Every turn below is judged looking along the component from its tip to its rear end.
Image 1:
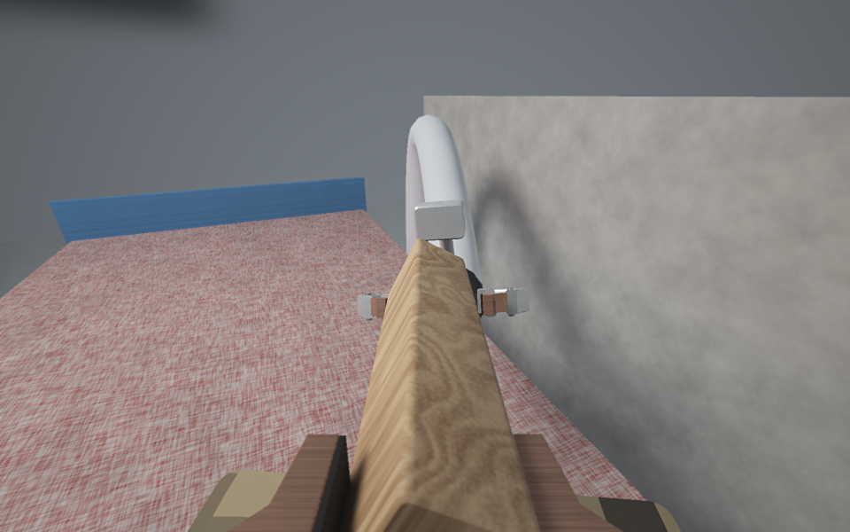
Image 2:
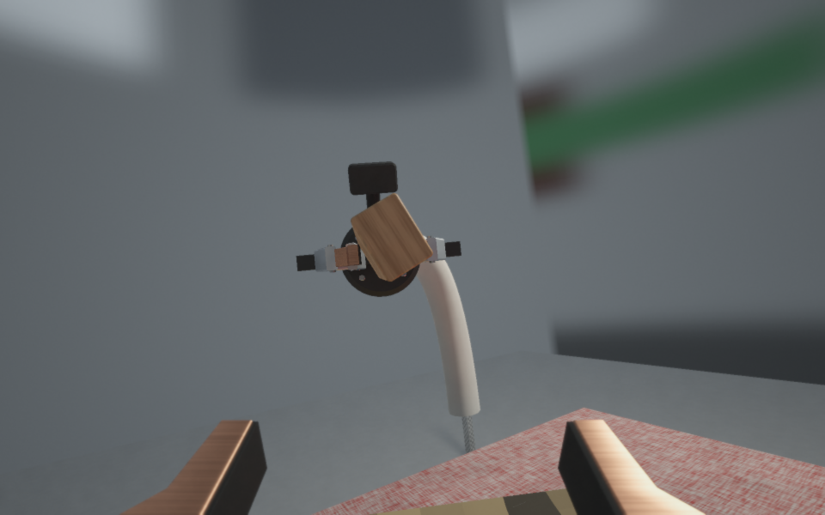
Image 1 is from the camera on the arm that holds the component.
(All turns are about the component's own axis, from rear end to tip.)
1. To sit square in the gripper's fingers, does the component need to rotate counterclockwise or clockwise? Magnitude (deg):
clockwise, 26°
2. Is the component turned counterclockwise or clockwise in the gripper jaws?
counterclockwise
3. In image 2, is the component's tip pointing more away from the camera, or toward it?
toward
